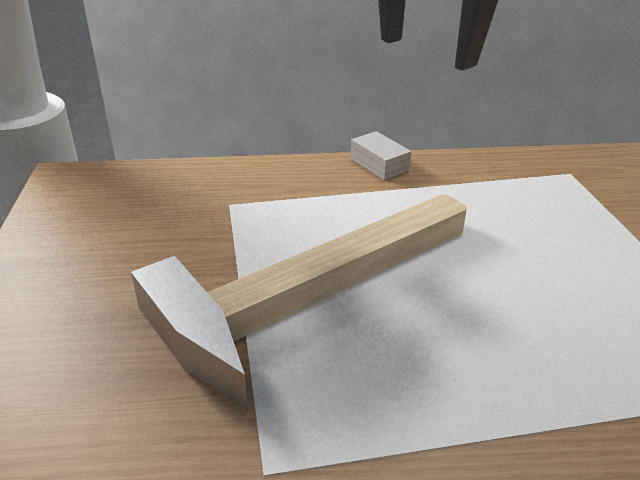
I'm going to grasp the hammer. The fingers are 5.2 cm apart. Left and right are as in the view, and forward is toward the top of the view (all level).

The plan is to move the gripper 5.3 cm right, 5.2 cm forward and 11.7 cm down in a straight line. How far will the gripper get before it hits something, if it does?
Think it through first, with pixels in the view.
Path of the gripper's tip: [426, 53] to [471, 185]
Height above the table: 16.1 cm to 4.3 cm
Nothing is in the way.
Answer: All the way
